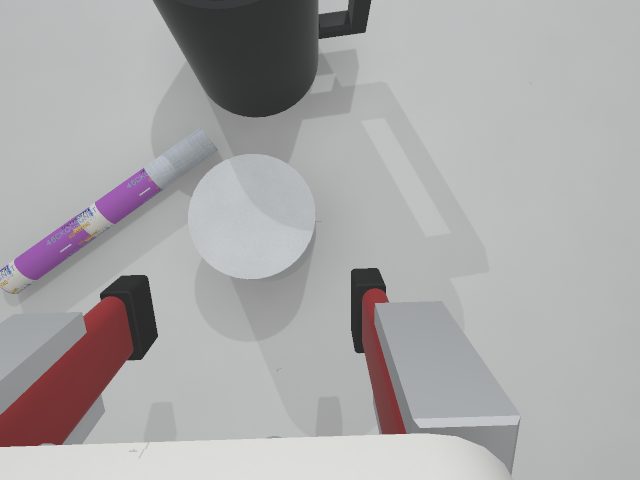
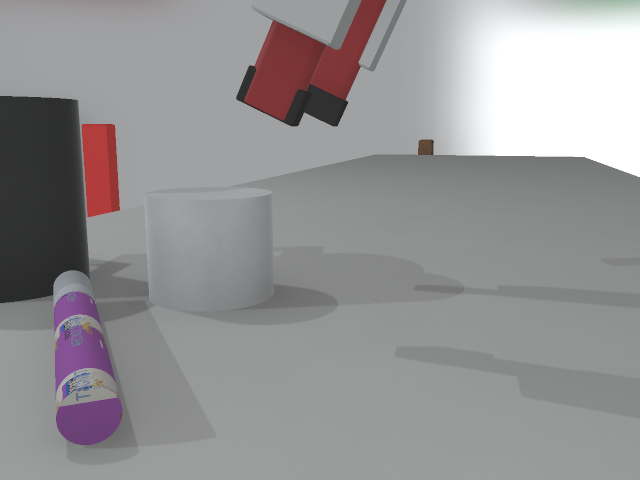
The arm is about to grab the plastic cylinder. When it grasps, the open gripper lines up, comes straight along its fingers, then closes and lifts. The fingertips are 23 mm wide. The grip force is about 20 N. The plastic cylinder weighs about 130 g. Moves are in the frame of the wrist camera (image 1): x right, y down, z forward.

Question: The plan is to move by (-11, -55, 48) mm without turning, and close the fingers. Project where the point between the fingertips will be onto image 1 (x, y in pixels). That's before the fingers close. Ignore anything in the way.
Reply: (246, 175)

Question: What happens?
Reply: It's held firmly, and lifts cleanly.
